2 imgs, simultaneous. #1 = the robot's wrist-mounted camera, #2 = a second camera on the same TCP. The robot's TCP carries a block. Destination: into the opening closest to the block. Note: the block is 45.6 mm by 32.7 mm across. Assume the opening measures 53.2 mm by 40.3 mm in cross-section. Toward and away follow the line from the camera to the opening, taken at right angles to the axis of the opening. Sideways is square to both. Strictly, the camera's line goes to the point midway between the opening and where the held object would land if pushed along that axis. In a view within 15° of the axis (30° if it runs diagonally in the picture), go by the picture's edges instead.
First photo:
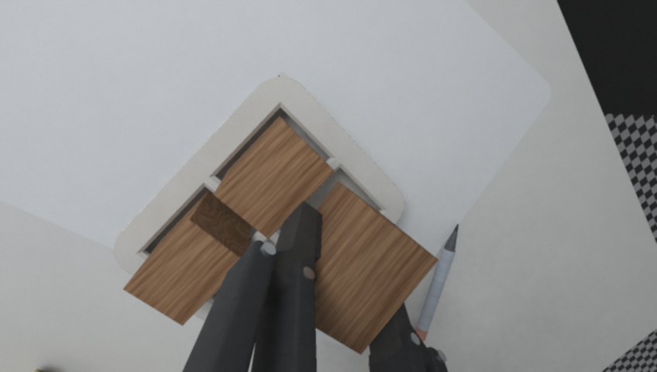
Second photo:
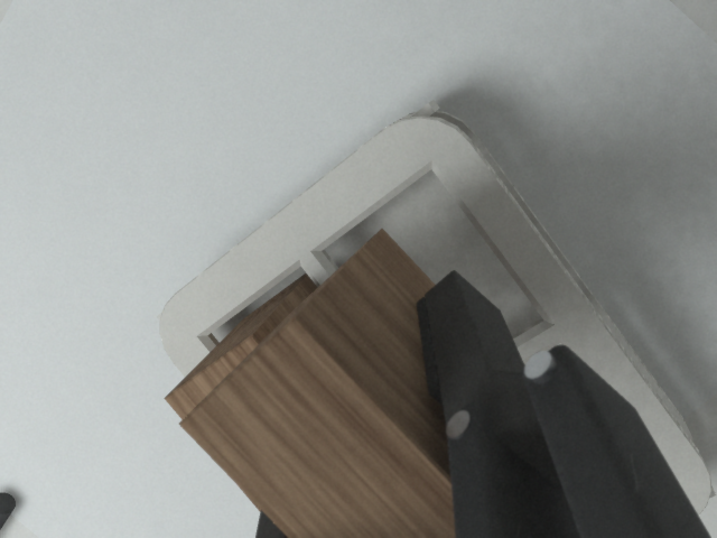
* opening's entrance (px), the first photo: (332, 220)
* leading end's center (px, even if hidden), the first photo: (335, 233)
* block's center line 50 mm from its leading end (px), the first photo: (361, 276)
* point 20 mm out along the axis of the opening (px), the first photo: (339, 232)
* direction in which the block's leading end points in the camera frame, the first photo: [-0.17, -0.21, 0.96]
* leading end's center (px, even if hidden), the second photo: (400, 337)
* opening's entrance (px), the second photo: (429, 287)
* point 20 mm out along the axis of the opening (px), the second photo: (421, 312)
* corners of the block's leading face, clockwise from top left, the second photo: (296, 309), (382, 229), (510, 366), (416, 435)
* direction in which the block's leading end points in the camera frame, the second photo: [0.27, -0.30, 0.92]
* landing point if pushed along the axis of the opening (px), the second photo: (415, 297)
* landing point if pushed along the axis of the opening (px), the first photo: (326, 214)
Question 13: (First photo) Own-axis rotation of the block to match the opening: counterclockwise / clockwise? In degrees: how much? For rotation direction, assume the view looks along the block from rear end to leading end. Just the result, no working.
clockwise, 7°
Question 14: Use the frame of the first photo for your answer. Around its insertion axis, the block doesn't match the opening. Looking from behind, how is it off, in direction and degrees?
Counter-clockwise by 7°
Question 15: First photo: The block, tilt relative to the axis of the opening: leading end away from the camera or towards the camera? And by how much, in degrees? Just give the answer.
away, 4°
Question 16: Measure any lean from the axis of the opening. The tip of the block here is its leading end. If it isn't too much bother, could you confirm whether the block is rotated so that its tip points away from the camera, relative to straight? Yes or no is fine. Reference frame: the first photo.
Yes
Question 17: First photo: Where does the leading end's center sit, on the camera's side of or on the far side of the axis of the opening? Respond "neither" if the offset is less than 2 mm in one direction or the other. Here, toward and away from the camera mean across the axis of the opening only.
camera's side
